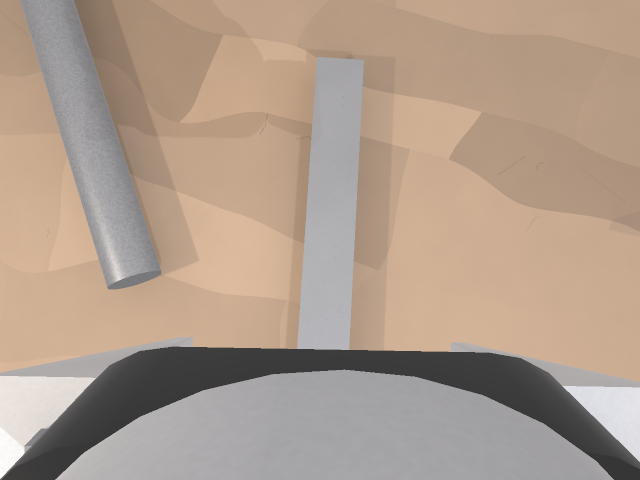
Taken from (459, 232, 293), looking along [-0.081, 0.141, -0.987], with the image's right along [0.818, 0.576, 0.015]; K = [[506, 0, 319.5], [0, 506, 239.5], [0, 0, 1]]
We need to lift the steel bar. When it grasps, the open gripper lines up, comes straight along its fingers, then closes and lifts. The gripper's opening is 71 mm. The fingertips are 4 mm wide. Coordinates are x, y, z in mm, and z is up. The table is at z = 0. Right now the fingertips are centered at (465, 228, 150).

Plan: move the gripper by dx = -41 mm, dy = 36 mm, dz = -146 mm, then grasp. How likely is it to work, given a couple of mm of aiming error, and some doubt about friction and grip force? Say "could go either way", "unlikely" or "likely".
likely

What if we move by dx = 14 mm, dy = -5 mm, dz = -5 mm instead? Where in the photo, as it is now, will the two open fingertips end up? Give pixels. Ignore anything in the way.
(227, 386) and (479, 390)

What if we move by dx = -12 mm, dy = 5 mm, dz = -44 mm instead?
(203, 308) and (397, 312)

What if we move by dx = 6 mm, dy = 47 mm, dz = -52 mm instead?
(311, 247) and (492, 251)

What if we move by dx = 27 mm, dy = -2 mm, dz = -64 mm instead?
(281, 380) and (460, 383)

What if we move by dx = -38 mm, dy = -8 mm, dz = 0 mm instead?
(66, 286) and (320, 291)
